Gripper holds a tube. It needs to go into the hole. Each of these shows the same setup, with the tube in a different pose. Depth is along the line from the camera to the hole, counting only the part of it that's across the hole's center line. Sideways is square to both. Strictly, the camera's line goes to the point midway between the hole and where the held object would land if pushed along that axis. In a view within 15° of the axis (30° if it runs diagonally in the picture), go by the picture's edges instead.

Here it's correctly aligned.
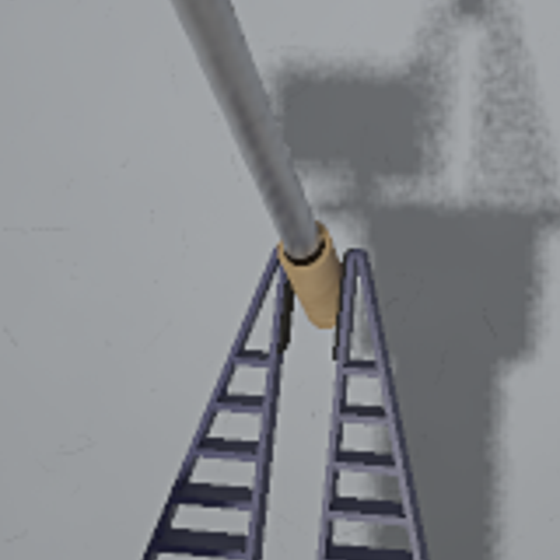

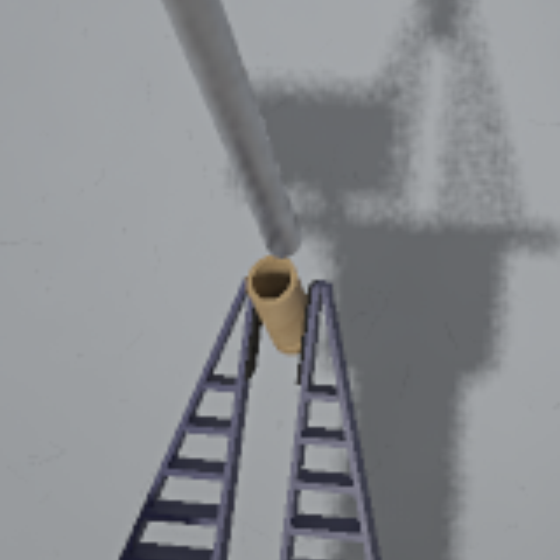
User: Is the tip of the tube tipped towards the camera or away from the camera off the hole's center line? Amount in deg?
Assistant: 0 degrees

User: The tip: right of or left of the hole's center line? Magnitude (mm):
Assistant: right, 5 mm

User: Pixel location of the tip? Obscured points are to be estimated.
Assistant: [284, 240]

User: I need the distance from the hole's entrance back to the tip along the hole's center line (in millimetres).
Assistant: 24 mm

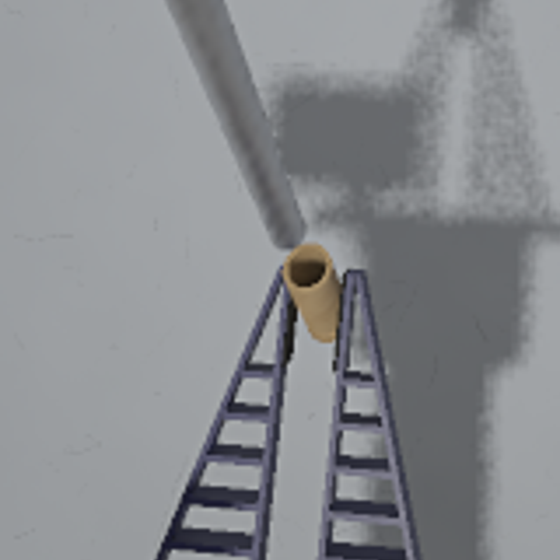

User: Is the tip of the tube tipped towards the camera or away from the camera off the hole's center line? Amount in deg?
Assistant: away, 1 degree

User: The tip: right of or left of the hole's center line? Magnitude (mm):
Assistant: left, 1 mm

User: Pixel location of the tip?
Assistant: [288, 232]

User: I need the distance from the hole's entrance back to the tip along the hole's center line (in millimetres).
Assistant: 25 mm

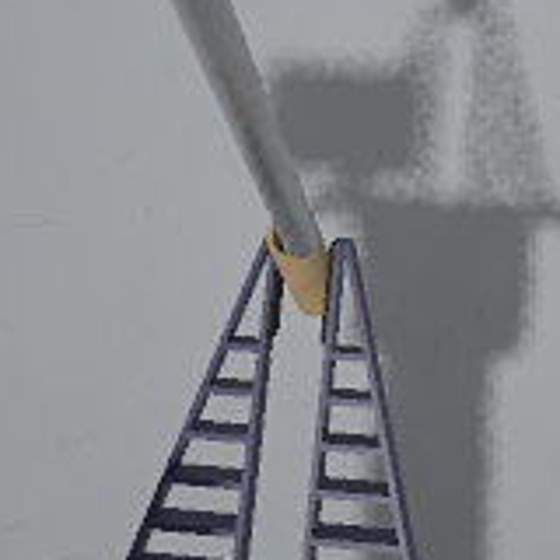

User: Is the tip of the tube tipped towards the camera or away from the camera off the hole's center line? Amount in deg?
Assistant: 0 degrees

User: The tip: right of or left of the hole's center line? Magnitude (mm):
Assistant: right, 1 mm

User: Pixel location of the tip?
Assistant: [302, 240]

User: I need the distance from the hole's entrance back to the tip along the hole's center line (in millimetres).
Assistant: 9 mm

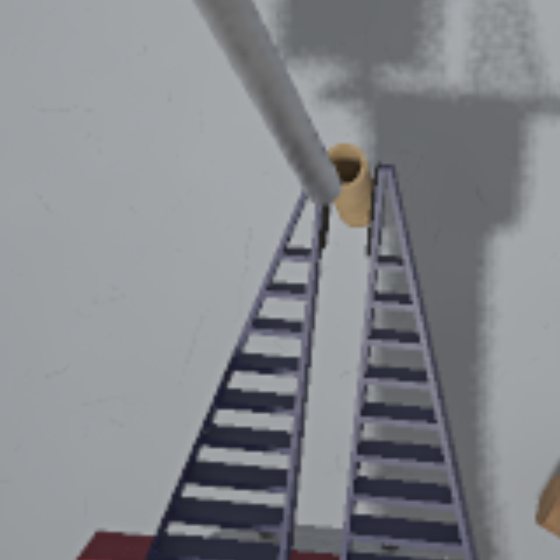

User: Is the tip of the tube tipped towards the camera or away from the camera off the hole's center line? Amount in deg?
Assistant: towards, 4 degrees

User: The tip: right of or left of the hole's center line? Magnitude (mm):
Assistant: left, 6 mm

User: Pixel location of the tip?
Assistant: [324, 187]

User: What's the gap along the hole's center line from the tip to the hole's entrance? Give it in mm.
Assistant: Hard to tell at this size: roughly 21 to 48 mm. A closer look would settle it.

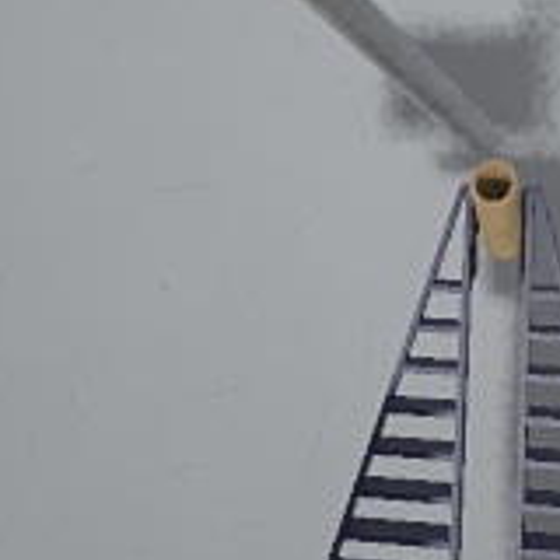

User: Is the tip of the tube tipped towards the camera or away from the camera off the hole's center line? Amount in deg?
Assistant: away, 4 degrees

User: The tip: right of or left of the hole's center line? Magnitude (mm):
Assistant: 0 mm

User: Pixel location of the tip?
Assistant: [485, 141]

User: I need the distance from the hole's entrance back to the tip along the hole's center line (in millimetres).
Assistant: 23 mm

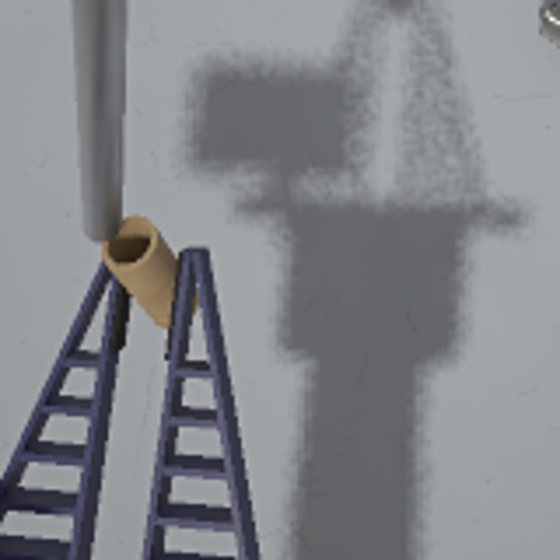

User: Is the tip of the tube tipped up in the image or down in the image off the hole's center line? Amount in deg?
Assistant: up, 1 degree

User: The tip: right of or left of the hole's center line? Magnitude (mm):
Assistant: left, 6 mm

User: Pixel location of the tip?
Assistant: [102, 224]

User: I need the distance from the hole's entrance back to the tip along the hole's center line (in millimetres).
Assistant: 1 mm

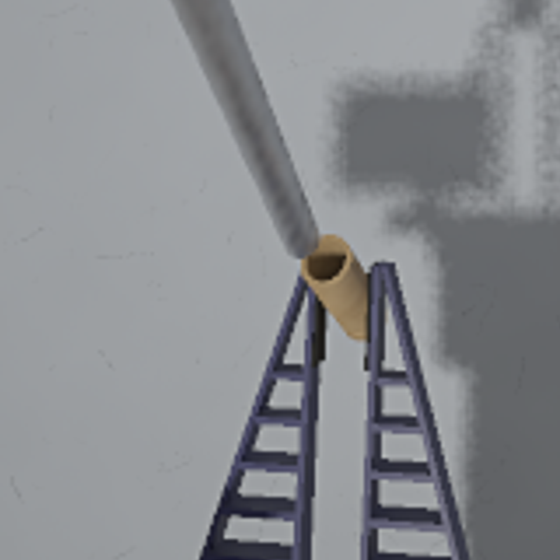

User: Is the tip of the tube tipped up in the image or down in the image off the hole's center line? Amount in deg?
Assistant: 0 degrees

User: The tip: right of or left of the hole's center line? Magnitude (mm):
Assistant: left, 2 mm

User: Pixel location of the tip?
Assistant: [302, 240]

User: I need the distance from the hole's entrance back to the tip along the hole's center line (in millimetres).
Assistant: 11 mm
